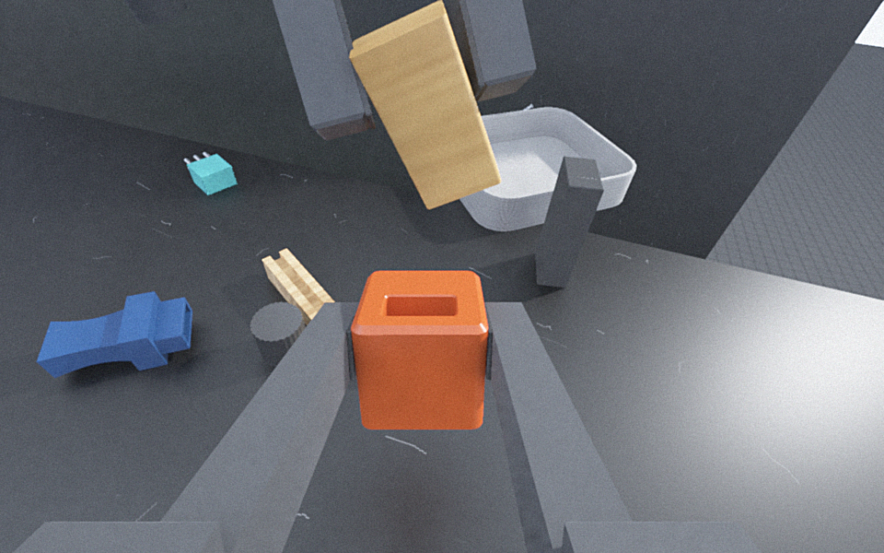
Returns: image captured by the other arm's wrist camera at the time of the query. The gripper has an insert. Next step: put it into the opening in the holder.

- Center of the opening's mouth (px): [419, 304]
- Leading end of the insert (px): [461, 184]
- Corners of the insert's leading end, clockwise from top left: [425, 186], [495, 160], [502, 183], [427, 210]
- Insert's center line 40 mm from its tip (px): [403, 45]
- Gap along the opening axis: 36.6 mm
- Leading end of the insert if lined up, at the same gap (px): [416, 190]
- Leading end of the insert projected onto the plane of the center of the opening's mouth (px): [459, 295]
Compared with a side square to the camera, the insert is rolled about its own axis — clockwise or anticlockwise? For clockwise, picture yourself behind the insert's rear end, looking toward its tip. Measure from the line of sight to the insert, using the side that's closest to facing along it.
Clockwise
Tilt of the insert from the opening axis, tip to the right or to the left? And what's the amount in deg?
Right, 21°
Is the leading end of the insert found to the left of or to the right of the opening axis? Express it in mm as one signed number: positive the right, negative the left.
12.7
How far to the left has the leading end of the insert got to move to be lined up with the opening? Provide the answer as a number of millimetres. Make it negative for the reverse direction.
12.7
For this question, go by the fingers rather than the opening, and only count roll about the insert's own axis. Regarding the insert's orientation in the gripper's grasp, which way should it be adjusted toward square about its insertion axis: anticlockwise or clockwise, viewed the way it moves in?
Anticlockwise
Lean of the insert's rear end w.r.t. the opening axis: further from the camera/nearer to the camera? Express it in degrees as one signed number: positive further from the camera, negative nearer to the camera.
-20
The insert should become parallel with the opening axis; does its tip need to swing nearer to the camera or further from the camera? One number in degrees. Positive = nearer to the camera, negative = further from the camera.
20
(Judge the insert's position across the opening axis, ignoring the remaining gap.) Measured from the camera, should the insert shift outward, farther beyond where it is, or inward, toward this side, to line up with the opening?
Inward
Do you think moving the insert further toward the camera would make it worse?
No
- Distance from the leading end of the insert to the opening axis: 14.0 mm
